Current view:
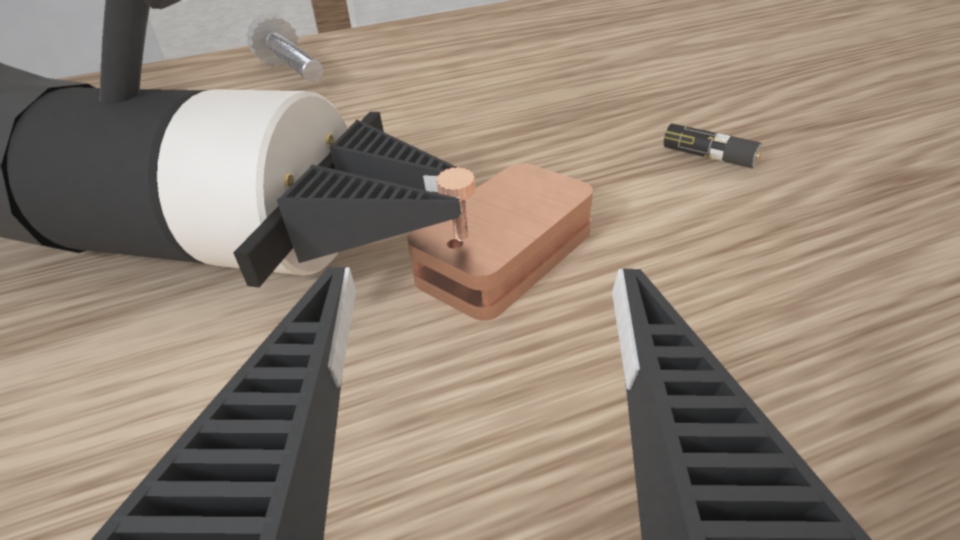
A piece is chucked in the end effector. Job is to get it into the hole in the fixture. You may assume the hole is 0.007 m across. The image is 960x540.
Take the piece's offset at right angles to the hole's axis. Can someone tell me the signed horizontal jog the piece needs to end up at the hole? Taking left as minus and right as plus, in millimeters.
-3 mm
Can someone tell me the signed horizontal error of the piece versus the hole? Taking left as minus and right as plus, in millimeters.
+3 mm
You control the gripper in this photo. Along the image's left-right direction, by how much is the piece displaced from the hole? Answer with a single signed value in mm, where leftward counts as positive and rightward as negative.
-3 mm
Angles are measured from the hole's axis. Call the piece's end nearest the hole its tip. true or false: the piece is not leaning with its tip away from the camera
false
